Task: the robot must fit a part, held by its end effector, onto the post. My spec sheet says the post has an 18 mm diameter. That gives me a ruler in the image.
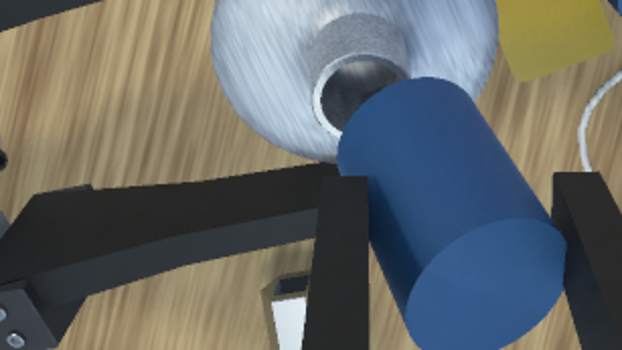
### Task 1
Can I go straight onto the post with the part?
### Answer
No. Tilt the part's rear end 14° to the left and 9° nearer to the camera, pivoting on its leading end. Shift the part 6.5 mm to the left and 1.2 mm nearer to the camera. Then slide it straight on.

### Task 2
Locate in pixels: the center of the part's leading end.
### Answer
(408, 139)

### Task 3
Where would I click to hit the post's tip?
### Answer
(363, 99)

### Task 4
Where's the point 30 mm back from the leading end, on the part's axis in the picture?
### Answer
(485, 281)

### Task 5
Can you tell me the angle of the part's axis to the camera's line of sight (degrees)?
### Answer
45°

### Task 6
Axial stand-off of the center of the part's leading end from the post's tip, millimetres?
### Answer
11.9 mm

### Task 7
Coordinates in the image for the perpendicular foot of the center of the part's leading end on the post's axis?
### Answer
(367, 139)

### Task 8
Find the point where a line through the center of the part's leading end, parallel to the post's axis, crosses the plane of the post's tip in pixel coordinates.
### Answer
(400, 99)

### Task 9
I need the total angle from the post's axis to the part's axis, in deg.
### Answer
16°
